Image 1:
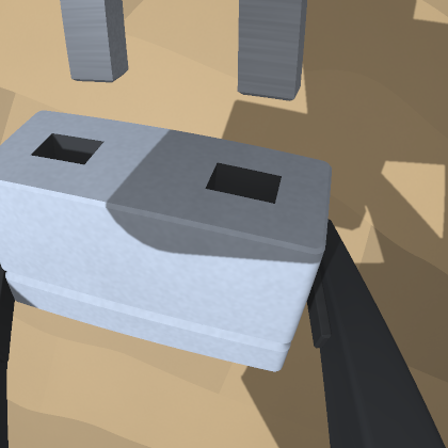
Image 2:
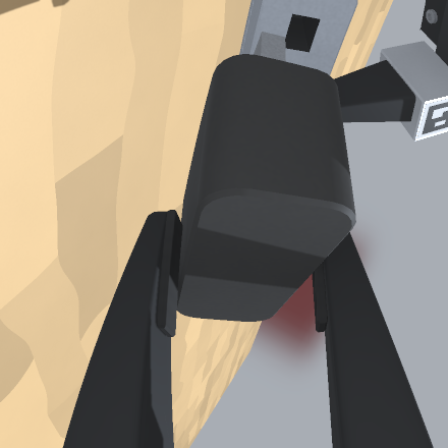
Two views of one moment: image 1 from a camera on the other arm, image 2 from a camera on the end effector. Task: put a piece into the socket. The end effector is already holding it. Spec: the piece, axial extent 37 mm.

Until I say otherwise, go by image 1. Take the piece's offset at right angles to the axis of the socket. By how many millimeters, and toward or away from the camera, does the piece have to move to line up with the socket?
7.0 mm toward the camera.
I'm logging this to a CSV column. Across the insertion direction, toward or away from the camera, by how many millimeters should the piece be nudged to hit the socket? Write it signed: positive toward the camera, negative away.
7.0
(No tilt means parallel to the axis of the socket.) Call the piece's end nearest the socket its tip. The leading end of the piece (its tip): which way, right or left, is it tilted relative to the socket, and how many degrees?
Right, 5°
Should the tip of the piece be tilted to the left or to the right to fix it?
The tip should be tilted to the left.
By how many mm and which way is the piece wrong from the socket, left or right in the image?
3.1 mm right
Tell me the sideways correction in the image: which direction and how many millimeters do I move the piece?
Left, 3.1 mm
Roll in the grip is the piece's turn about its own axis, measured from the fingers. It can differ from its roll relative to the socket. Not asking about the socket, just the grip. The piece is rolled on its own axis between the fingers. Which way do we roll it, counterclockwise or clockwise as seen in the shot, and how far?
Counterclockwise, 19°
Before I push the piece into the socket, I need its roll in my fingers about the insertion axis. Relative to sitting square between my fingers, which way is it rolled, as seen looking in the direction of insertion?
Clockwise
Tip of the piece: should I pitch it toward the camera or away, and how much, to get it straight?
Away, 3°
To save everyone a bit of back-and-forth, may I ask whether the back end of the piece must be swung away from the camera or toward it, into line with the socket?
Toward
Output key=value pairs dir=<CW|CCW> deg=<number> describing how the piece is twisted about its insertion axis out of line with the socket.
dir=CW deg=5
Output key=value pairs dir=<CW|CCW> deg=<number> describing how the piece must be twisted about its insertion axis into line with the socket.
dir=CCW deg=5
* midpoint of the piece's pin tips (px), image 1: (178, 82)
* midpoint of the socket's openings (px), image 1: (150, 163)
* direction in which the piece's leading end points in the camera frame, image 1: [-0.02, 0.73, 0.68]
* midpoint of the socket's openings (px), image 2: (287, 79)
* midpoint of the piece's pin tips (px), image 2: (250, 92)
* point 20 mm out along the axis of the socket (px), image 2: (295, 146)
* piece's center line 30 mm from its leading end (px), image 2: (246, 232)
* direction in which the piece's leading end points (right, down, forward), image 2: [-0.07, -0.89, 0.46]
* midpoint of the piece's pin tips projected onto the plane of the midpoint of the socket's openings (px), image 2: (250, 71)
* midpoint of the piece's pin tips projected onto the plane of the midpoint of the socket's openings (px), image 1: (176, 132)
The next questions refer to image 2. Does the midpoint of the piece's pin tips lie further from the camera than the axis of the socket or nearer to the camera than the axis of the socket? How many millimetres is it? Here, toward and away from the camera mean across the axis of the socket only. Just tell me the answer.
nearer, 2.6 mm
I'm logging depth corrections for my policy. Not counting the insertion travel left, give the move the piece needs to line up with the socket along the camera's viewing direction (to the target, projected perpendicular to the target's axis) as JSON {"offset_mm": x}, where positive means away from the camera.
{"offset_mm": 2.6}
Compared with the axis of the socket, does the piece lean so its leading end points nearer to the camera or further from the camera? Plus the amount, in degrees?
nearer, 5°
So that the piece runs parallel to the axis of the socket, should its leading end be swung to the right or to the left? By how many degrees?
left, 3°
